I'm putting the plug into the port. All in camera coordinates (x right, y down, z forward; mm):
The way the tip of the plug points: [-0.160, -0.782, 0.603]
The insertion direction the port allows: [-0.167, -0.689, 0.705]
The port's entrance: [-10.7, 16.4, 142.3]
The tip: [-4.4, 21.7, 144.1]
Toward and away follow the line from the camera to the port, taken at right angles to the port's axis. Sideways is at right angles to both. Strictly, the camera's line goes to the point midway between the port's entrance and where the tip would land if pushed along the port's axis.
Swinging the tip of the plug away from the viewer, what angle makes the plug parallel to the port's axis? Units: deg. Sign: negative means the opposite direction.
7.9
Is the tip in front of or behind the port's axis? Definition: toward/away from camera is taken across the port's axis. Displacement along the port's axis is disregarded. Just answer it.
behind
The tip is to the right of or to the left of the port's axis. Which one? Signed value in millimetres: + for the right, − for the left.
5.4
